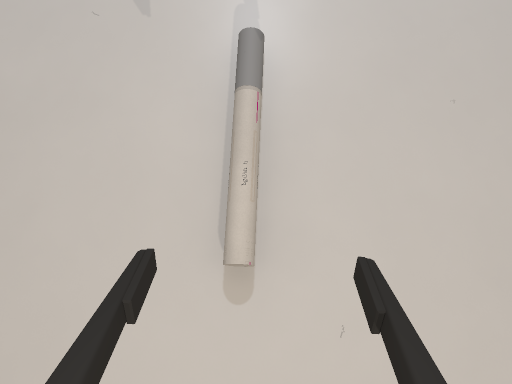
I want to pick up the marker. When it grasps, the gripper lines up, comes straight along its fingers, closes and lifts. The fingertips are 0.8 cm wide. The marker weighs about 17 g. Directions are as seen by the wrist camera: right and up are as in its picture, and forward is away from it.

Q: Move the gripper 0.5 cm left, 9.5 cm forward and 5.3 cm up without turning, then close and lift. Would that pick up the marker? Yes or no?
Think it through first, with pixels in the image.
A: Open fingertips: (194, 133) and (298, 137)
Their height above the table: 0.9 cm
Way in: clear.
The fingers overlap it by 1.4 cm from their tips.
Width at the pads: 1.5 cm
Once gripped, the pads press on it head-on.
Weight: about 17 g
Center of mass: (245, 139)
The pads can hold that.
Answer: Yes
